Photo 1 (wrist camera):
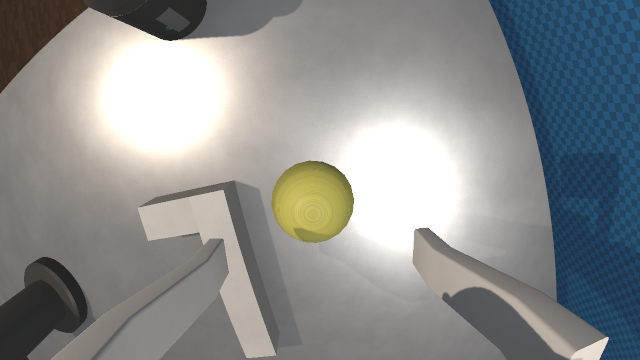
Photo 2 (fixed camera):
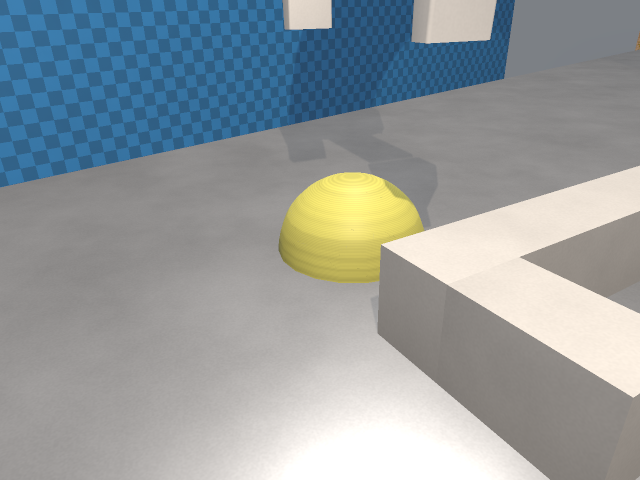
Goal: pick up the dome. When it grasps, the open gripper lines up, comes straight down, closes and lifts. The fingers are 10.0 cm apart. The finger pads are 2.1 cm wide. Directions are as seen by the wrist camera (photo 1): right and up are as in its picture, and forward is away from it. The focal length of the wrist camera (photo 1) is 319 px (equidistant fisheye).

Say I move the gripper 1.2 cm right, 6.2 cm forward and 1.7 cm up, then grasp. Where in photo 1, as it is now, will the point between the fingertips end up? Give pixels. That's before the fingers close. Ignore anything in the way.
(336, 209)

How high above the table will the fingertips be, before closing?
2.1 cm

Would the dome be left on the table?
Yes.

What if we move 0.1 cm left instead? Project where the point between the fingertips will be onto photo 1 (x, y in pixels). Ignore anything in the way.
(318, 254)

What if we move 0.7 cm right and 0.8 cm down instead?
(333, 267)
